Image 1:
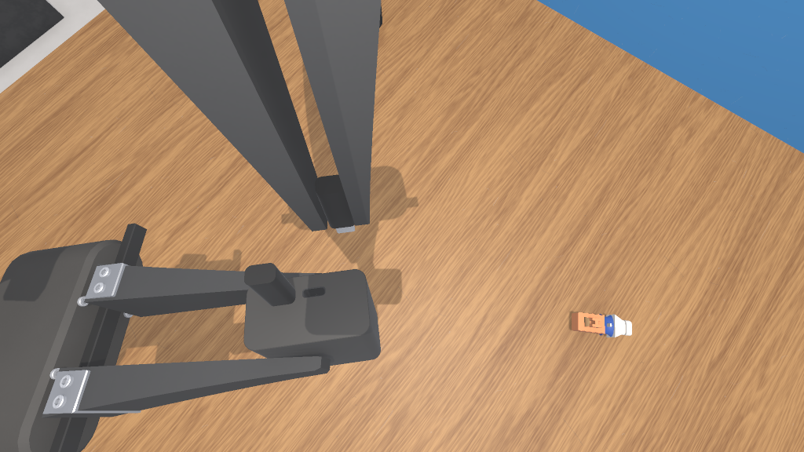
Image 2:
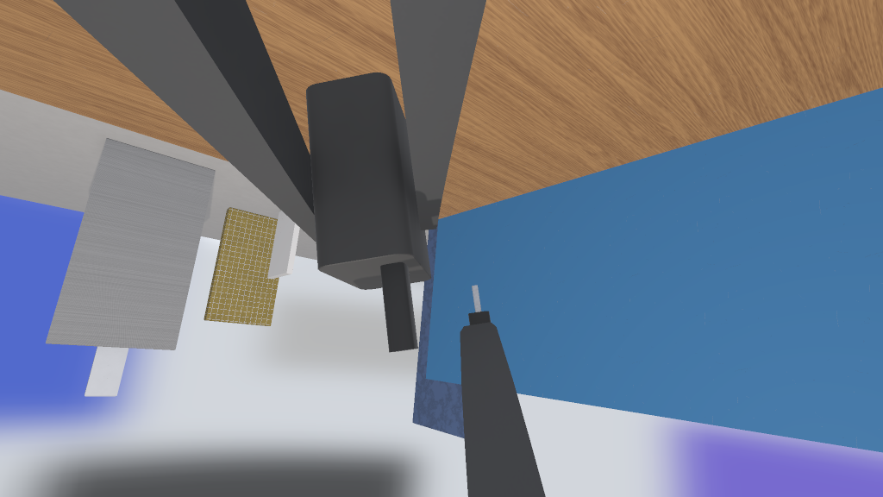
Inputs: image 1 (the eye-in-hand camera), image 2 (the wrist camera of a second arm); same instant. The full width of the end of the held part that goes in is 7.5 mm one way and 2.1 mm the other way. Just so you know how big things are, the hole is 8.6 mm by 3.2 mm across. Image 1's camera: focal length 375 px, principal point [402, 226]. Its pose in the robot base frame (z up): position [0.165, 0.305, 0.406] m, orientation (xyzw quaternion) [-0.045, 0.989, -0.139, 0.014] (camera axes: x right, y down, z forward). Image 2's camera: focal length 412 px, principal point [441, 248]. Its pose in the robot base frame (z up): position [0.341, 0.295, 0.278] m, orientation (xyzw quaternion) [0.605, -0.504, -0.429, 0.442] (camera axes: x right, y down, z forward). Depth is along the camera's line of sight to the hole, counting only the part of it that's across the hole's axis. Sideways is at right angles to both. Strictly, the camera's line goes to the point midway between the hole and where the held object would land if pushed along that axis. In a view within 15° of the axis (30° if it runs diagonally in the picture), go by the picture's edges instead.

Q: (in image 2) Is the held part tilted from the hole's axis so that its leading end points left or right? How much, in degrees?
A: Right, 1 deg
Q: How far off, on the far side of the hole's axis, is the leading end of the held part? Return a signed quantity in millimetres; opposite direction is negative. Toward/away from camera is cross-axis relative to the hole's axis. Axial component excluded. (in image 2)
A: +13
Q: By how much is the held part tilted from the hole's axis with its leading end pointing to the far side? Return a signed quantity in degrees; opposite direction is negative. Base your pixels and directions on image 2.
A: 0
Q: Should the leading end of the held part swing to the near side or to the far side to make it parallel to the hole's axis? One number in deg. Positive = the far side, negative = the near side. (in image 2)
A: 0
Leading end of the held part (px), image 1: [346, 230]
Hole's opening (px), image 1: [313, 292]
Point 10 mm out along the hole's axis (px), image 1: [307, 283]
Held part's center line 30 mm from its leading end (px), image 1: [333, 191]
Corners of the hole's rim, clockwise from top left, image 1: [303, 289], [324, 286], [324, 294], [303, 297]
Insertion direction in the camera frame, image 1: [0.02, 0.47, 0.88]
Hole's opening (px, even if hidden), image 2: [402, 273]
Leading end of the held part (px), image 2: [474, 286]
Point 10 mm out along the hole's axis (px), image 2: [406, 303]
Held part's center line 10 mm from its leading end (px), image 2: [478, 314]
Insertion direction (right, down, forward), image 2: [-0.14, -0.96, 0.24]
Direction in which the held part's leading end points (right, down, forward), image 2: [-0.13, -0.96, 0.24]
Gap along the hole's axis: 6 mm
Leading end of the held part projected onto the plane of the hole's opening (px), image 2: [472, 271]
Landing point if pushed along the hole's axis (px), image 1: [348, 236]
